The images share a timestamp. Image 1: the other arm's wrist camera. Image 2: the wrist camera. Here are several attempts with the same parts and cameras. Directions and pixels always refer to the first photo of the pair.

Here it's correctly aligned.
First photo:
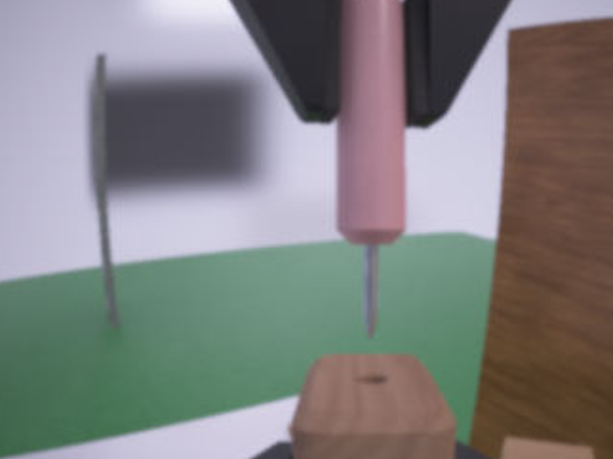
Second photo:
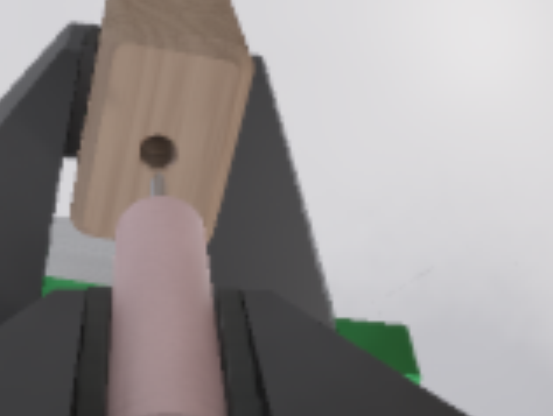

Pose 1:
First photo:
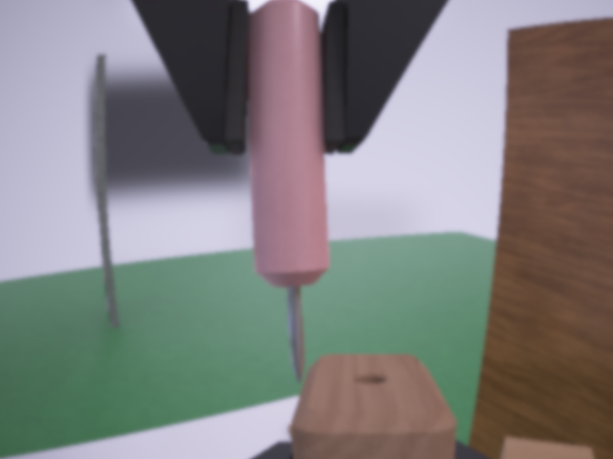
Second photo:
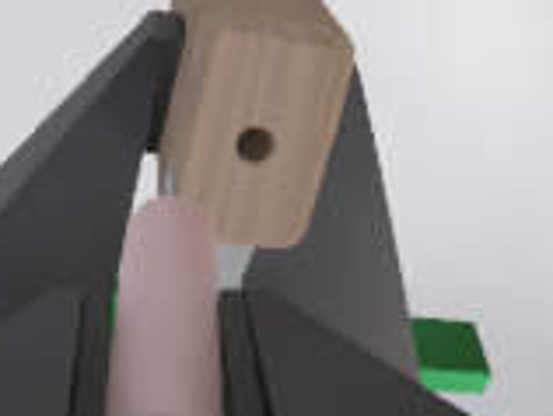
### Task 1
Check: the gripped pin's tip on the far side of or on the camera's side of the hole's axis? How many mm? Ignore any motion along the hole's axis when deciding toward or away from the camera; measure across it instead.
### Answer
camera's side, 4.6 mm
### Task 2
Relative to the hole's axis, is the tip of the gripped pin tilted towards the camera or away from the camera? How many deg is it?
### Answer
away, 1 deg
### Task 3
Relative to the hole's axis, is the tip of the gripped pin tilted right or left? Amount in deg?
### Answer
right, 2 deg
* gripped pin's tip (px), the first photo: (299, 383)
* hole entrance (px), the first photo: (370, 378)
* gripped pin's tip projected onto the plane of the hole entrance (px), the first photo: (299, 388)

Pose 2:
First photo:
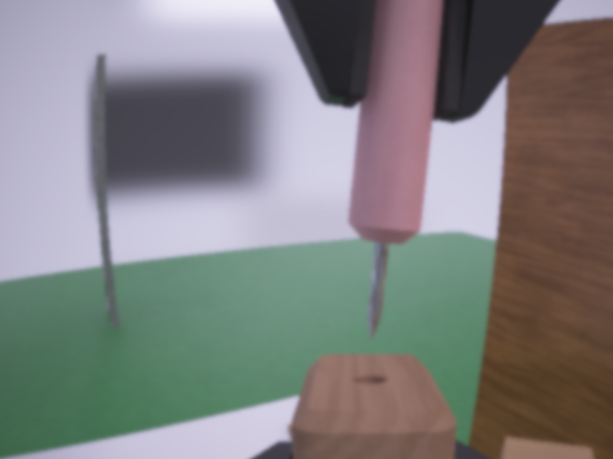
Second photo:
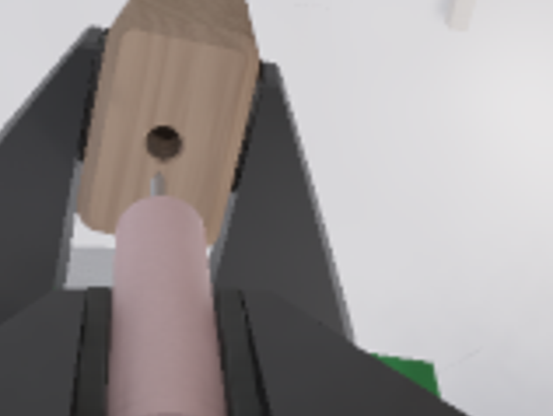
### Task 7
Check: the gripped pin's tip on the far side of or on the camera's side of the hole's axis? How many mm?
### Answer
camera's side, 1.8 mm
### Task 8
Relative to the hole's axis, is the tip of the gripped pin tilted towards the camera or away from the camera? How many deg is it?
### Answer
away, 5 deg
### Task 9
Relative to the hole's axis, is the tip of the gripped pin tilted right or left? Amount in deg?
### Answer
left, 6 deg
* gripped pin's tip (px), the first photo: (371, 337)
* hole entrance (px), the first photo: (370, 378)
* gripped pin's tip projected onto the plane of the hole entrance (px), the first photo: (371, 381)

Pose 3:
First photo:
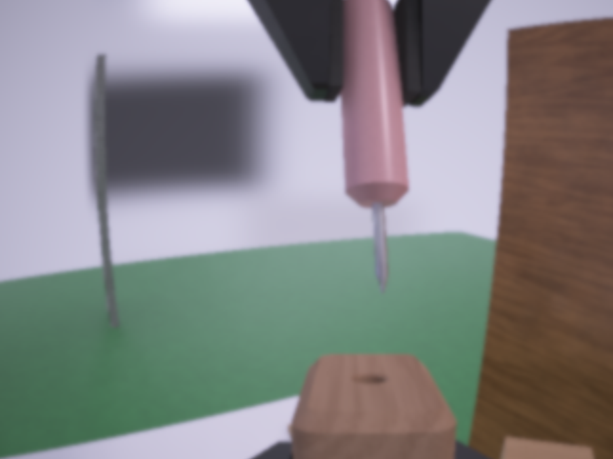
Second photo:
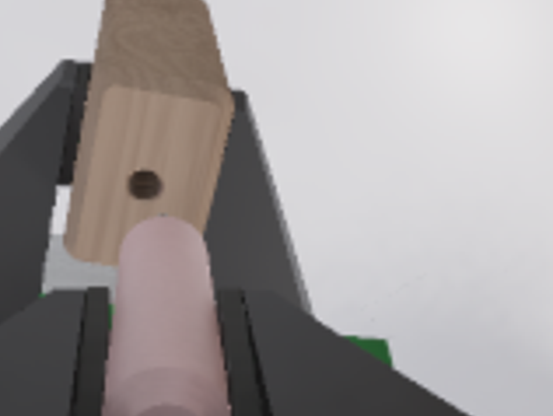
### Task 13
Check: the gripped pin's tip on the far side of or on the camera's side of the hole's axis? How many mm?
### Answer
far side, 2.7 mm
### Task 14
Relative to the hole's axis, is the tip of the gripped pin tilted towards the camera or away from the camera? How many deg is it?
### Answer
towards, 10 deg
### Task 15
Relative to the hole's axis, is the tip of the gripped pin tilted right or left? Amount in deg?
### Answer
right, 3 deg
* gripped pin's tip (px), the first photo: (383, 293)
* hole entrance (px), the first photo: (370, 378)
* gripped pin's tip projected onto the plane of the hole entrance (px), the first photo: (382, 373)

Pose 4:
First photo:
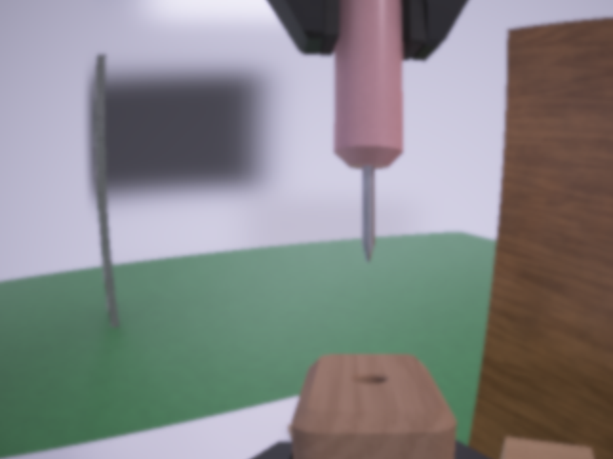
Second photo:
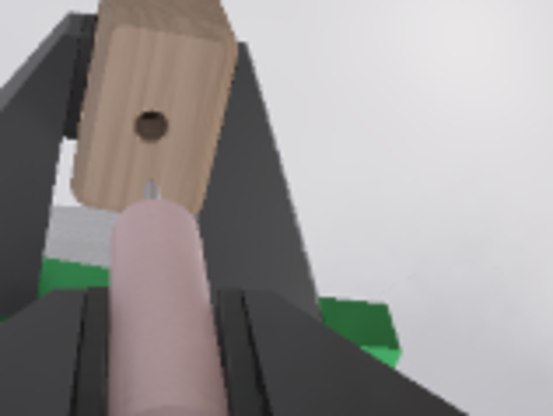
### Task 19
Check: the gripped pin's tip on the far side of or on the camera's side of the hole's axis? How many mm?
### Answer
camera's side, 0.4 mm
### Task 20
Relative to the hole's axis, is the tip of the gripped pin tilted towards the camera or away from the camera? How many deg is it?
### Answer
0 deg
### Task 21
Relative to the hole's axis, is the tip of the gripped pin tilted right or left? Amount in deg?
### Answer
0 deg
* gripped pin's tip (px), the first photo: (368, 262)
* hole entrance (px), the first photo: (370, 378)
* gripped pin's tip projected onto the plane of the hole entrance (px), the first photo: (367, 378)

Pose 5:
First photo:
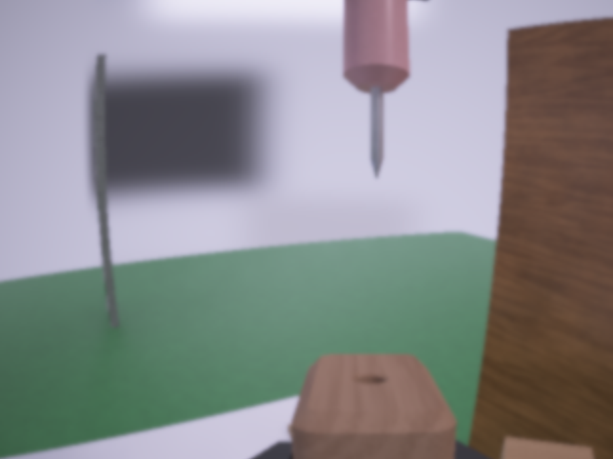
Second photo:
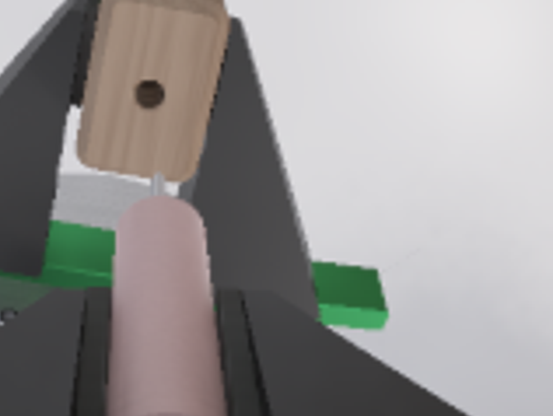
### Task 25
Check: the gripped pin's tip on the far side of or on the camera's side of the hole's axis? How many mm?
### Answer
far side, 0.8 mm
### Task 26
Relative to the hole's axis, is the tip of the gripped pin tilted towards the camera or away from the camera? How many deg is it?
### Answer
0 deg
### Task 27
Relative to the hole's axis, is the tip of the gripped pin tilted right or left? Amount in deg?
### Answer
0 deg
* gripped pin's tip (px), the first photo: (376, 178)
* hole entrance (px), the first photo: (370, 378)
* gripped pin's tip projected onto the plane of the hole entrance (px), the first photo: (375, 376)
